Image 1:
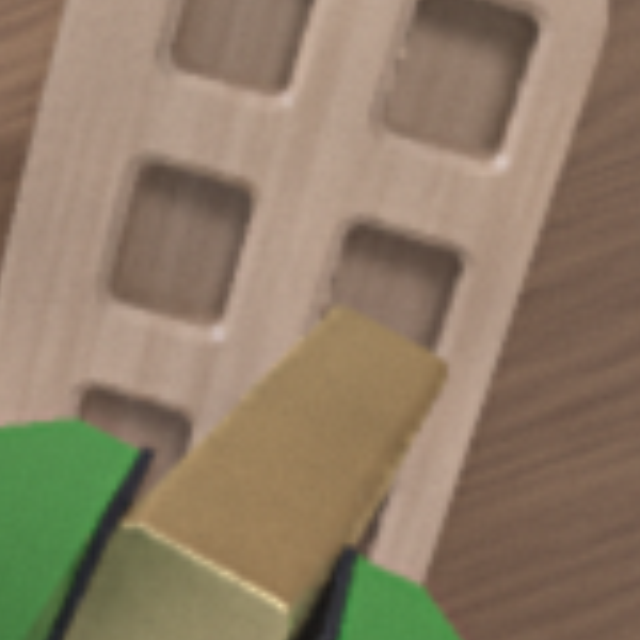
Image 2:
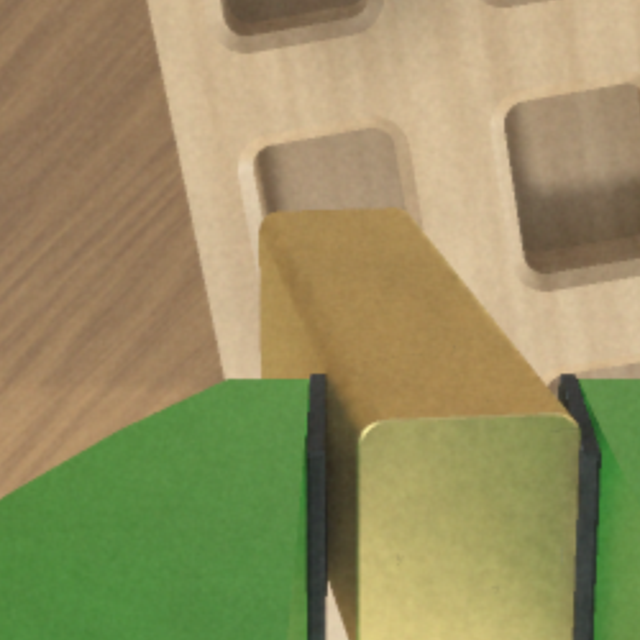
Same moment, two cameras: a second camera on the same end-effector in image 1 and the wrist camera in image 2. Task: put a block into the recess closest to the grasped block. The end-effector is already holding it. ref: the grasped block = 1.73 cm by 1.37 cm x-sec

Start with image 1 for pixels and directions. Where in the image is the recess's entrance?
[386, 311]

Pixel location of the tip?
[357, 404]

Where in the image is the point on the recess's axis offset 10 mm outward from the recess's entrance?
[379, 335]

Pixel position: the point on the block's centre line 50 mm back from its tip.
[208, 600]

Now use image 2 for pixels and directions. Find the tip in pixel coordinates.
[336, 305]

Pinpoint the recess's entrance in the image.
[335, 226]

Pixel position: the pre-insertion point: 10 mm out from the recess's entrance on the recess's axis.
[334, 251]

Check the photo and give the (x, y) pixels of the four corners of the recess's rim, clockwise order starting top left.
[248, 152], [391, 127], [420, 299], [281, 322]

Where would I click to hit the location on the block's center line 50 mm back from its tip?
[436, 492]

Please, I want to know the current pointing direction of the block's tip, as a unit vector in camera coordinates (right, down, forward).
[-0.13, -0.30, 0.94]

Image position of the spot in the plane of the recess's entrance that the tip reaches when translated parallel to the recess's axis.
[338, 217]

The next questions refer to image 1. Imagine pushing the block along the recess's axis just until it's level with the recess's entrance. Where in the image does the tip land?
[380, 317]

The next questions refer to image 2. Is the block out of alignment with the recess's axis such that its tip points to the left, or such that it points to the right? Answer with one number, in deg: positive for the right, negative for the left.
-8

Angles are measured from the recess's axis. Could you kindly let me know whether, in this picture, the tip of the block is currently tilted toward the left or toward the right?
The tip is tilted toward the left.

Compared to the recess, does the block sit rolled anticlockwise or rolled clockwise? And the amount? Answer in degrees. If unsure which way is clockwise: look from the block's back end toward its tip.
clockwise, 10 degrees

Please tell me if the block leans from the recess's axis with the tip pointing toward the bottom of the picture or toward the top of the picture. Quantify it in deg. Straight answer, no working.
down, 2 degrees

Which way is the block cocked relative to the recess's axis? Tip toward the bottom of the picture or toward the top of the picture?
down

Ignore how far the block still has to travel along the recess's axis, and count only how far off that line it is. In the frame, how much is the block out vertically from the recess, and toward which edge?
0.9 mm, toward the top edge

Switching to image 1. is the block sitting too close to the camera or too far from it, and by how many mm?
too far from the camera, 0.8 mm

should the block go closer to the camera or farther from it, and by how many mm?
closer to the camera, 0.8 mm
